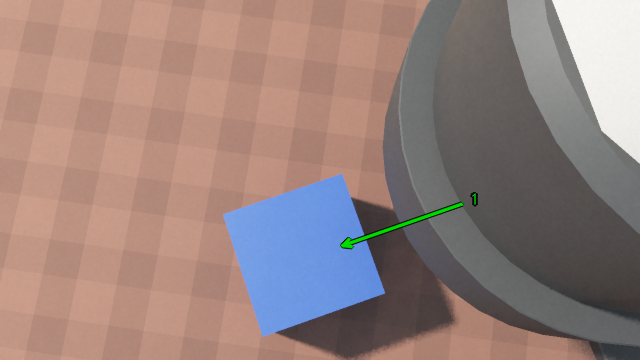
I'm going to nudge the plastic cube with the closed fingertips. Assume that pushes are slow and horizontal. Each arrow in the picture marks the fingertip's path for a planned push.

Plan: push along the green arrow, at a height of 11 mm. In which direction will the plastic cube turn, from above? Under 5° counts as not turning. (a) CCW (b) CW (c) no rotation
c

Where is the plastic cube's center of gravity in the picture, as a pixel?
(304, 257)
